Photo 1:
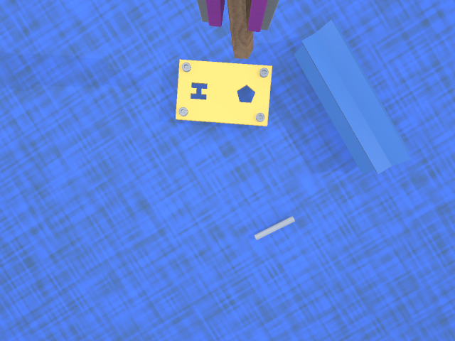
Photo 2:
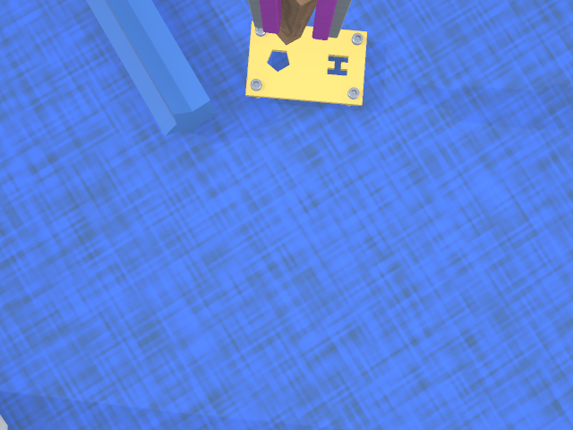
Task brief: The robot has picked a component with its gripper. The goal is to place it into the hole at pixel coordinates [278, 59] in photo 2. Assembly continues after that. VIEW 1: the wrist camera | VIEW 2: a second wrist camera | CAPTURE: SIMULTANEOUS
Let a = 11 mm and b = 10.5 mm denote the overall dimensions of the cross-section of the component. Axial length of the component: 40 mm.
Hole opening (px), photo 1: (245, 94)
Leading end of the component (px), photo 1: (242, 50)
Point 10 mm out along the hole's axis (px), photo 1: (246, 90)
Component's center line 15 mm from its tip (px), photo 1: (240, 27)
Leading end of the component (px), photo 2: (288, 30)
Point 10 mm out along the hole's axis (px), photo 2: (278, 49)
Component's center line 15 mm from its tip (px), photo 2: (292, 16)
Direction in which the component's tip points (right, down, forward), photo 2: [-0.11, -0.25, 0.96]
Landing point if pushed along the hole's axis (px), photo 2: (286, 79)
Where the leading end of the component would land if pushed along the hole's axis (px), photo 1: (240, 78)
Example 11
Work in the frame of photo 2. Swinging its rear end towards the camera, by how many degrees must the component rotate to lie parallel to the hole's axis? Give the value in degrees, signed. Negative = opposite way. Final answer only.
-17
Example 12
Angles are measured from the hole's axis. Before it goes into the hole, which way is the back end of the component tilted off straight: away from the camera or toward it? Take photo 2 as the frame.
The back end is tilted 17° toward the camera.
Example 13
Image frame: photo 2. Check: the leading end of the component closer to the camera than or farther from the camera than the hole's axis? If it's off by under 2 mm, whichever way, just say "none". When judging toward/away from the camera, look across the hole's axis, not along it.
Closer
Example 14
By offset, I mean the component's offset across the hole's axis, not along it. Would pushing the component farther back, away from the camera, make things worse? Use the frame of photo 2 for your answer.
No
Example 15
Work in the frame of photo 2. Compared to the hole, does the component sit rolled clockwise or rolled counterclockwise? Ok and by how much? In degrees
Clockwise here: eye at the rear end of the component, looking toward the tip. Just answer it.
3° clockwise
